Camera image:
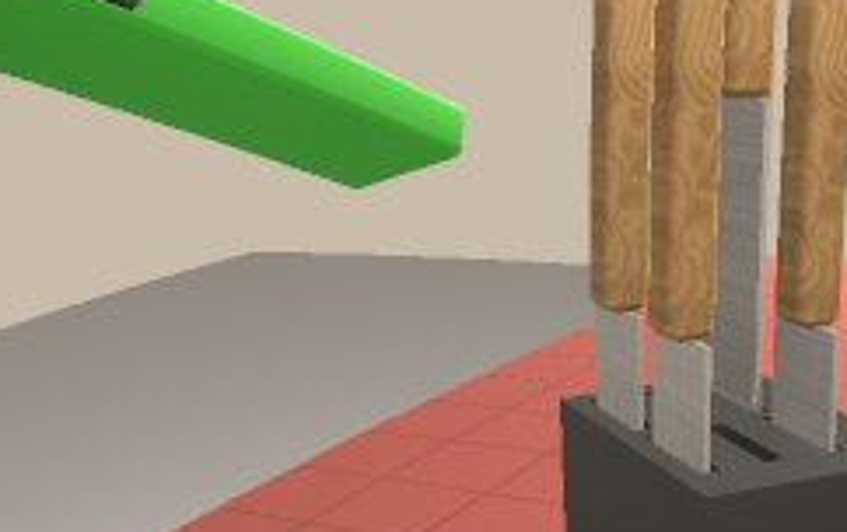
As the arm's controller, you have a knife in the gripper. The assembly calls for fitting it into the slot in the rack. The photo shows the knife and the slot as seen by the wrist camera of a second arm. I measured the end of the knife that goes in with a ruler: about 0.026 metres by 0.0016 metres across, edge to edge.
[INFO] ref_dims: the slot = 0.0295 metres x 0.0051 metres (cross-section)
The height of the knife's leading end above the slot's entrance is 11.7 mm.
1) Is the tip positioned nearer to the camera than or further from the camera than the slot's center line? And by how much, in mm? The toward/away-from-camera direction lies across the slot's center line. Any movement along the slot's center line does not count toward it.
Can't tell exactly from this view: probably between 2 mm nearer and 10 mm further. I'd look again from closer, or from another side.
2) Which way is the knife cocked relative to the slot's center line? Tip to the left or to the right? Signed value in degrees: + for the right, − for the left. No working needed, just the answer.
0
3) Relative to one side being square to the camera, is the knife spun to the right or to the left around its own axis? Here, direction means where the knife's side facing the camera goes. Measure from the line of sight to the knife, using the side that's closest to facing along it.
Right
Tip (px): (730, 391)
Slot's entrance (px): (742, 442)
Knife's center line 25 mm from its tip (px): (732, 284)
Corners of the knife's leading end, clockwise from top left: (707, 380), (710, 380), (755, 403), (751, 403)
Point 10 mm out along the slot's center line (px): (743, 400)
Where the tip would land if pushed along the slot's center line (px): (729, 439)
